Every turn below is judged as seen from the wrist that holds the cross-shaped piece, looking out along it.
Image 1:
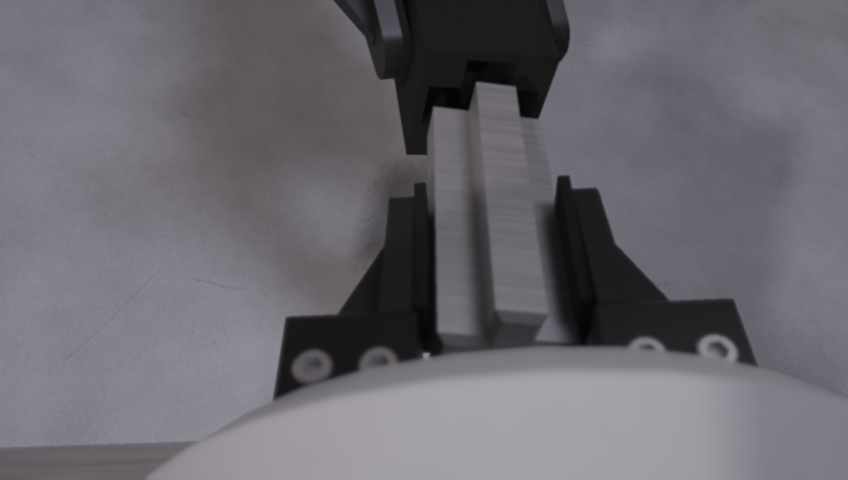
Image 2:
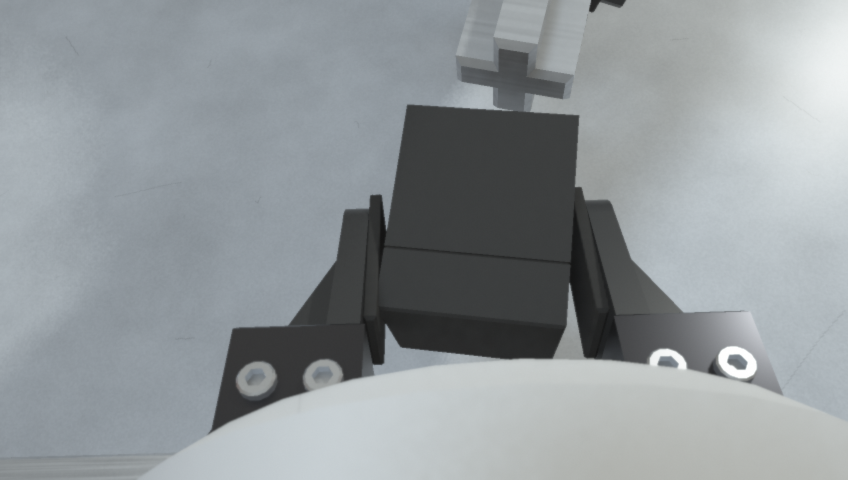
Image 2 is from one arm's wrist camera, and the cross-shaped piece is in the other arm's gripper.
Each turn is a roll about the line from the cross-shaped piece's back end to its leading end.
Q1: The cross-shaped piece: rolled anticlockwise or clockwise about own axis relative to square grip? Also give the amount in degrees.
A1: Clockwise, 13 degrees
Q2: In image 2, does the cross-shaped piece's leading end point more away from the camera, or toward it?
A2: Toward
